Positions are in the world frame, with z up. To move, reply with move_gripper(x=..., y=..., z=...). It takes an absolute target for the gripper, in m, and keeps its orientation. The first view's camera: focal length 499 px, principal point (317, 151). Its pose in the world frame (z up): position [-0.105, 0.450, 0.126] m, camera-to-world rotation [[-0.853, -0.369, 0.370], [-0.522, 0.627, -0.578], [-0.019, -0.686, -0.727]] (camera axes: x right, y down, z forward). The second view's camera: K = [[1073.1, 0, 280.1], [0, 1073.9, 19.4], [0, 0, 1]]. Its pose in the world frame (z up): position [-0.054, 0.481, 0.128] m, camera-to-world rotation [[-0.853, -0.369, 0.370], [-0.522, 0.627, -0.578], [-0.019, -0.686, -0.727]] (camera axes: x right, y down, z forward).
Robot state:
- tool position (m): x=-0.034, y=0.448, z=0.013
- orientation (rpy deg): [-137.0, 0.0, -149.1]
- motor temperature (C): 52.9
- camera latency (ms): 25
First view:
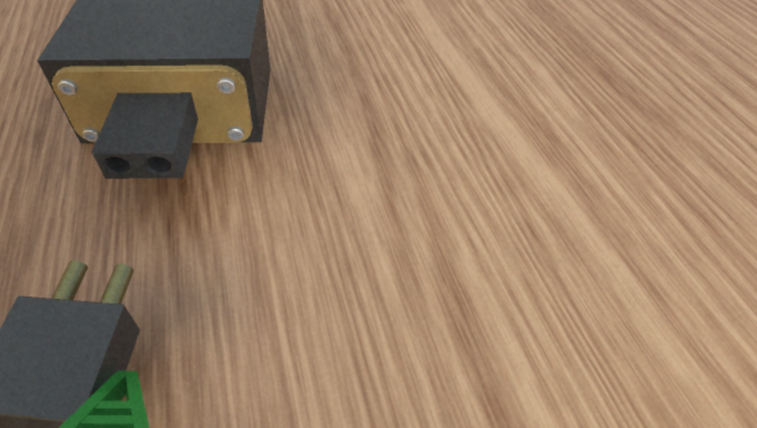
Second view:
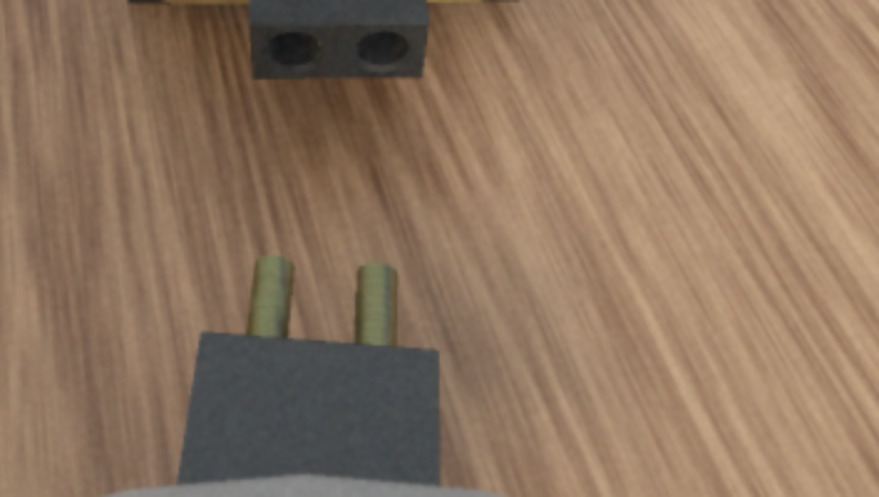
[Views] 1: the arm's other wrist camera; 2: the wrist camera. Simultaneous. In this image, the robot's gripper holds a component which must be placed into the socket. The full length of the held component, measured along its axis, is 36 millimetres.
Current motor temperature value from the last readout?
52.9 C
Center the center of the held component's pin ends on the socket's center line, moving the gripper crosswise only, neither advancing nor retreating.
move_gripper(x=-0.036, y=0.447, z=0.016)
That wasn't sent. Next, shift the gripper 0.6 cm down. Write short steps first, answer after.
Now at x=-0.034, y=0.448, z=0.013
Move by x=0.000, y=0.000, z=-0.006
x: -0.034 + 0.000 = -0.034
y: 0.448 + 0.000 = 0.448
z: 0.013 - 0.006 = 0.007
Answer: move_gripper(x=-0.034, y=0.448, z=0.007)
